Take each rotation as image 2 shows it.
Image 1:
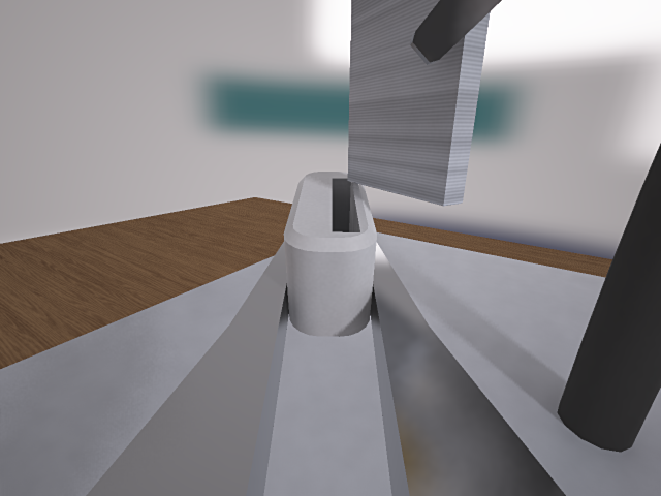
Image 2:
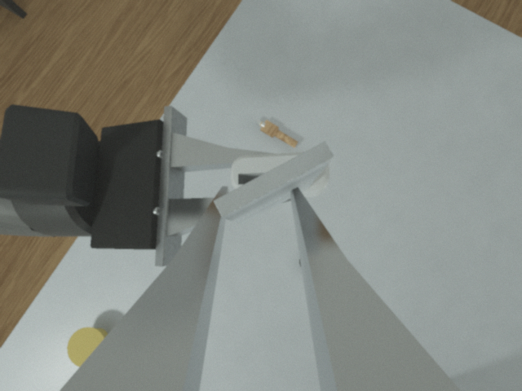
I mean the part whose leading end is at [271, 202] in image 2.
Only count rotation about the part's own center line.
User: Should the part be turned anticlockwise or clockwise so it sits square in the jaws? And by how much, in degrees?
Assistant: clockwise, 28 degrees
